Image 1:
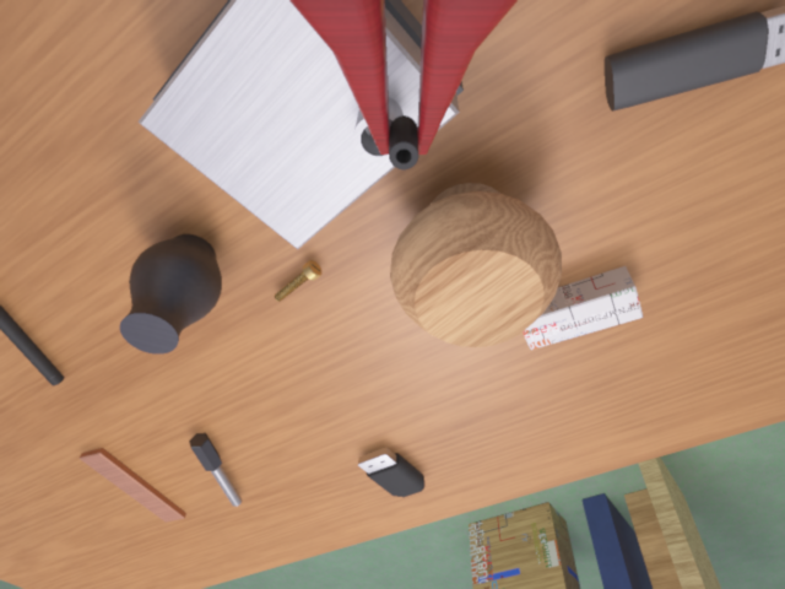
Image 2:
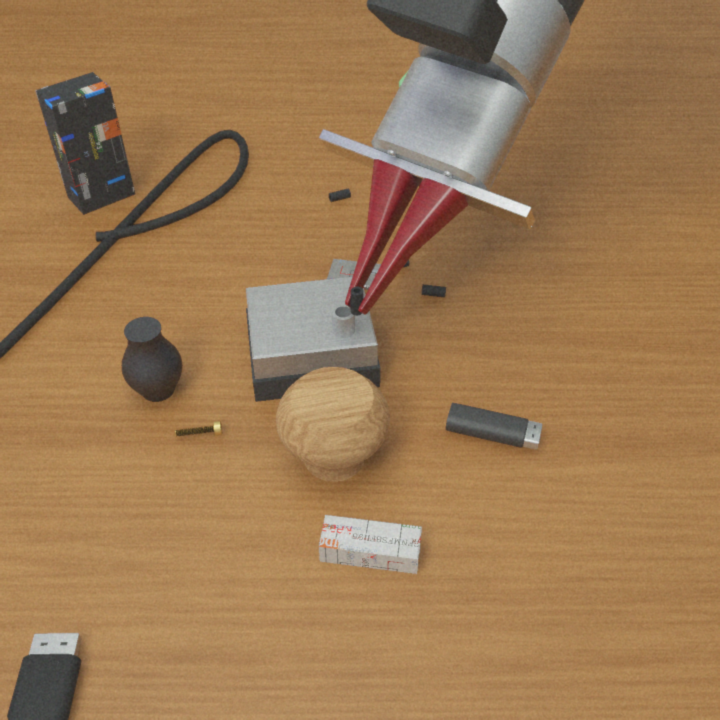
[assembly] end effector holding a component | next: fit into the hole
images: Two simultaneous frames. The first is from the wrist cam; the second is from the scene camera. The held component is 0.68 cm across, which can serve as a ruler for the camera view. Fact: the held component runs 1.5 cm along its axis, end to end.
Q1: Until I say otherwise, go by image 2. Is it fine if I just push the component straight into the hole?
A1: No. Move the component 7 mm left and 1 mm away from the camera. Then guide it straight in.
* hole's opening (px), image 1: [377, 140]
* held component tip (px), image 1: [403, 129]
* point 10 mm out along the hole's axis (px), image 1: [375, 158]
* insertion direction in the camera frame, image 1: [0.03, -0.66, 0.75]
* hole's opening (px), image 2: [343, 311]
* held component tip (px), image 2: [356, 311]
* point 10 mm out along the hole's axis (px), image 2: [342, 297]
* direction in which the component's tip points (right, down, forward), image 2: [-0.01, 0.69, 0.73]
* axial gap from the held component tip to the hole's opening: 1 mm
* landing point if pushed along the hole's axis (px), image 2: [356, 312]
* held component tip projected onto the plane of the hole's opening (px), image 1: [403, 127]
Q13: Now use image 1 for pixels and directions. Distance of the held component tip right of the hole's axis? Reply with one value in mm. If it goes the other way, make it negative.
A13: 6
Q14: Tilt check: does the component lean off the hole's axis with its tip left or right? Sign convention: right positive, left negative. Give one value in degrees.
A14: -1
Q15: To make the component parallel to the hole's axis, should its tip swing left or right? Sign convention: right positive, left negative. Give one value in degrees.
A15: 1
